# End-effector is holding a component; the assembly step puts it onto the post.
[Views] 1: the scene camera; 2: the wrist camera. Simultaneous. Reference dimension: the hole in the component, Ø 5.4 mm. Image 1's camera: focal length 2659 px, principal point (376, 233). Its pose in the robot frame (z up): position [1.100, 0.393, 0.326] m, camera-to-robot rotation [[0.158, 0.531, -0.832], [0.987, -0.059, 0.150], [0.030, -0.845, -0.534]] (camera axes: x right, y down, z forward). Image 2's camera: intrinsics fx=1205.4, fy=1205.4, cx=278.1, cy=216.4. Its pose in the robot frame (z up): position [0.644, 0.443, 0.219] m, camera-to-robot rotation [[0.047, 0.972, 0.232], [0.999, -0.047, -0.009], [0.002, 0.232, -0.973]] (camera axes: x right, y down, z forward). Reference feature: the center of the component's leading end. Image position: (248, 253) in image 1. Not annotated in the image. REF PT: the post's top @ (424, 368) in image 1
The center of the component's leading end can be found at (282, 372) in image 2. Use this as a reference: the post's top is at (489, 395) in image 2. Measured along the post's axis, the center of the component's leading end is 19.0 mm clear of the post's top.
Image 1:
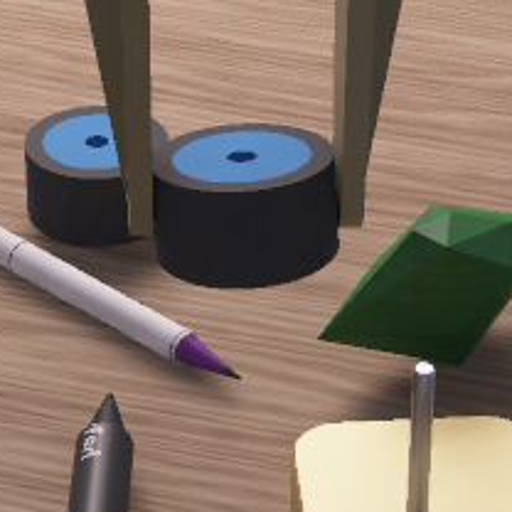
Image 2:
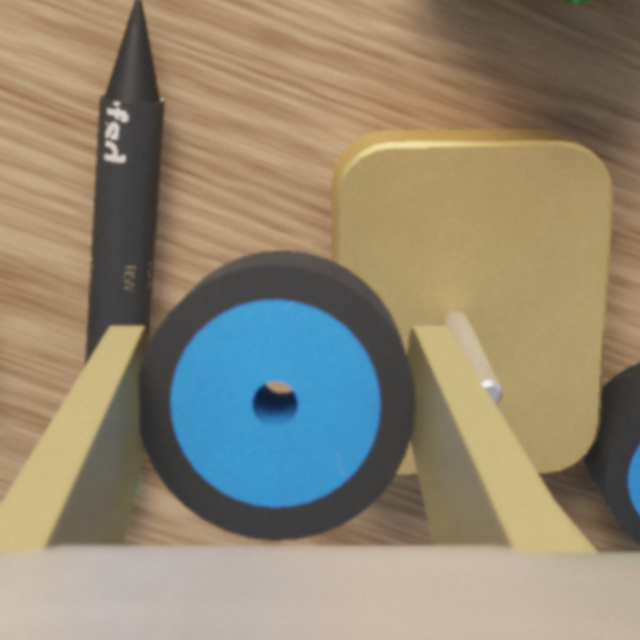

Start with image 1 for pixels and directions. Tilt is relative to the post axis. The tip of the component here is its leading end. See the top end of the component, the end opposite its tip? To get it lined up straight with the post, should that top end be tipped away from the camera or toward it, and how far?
Toward the camera, 9 degrees.

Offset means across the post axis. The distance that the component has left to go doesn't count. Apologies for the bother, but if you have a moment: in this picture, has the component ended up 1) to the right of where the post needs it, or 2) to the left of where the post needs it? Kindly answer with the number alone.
2

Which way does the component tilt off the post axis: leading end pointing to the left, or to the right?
Right

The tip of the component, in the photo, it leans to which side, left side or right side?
right

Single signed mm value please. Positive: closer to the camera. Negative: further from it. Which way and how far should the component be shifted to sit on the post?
7

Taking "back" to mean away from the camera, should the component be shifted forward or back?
forward
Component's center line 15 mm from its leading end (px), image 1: (243, 175)
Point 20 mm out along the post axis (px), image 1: (428, 275)
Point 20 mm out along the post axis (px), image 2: (515, 451)
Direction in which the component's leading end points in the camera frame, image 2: [0.05, -0.07, 1.00]
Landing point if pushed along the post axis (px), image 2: (281, 326)
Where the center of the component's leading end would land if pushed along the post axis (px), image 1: (247, 340)

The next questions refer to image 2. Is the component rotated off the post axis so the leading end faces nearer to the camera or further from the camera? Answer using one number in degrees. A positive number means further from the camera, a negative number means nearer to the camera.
10

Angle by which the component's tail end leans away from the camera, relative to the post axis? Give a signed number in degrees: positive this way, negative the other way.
-10

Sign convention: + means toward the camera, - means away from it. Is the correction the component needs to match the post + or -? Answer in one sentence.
The correction is -.
